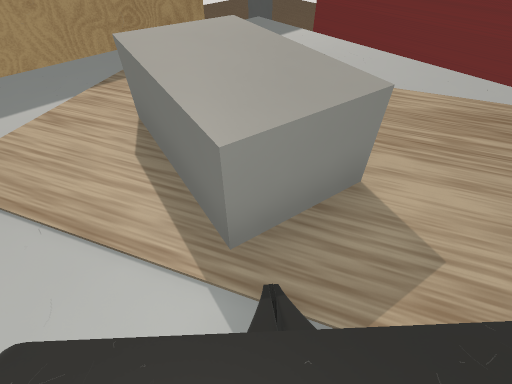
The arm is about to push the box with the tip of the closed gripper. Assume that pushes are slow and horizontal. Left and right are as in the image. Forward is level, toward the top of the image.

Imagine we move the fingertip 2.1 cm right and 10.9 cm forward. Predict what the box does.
It slides, and turns counterclockwise by about 15° (seen from above).

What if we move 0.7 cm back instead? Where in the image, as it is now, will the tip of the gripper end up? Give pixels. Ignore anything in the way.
(271, 315)
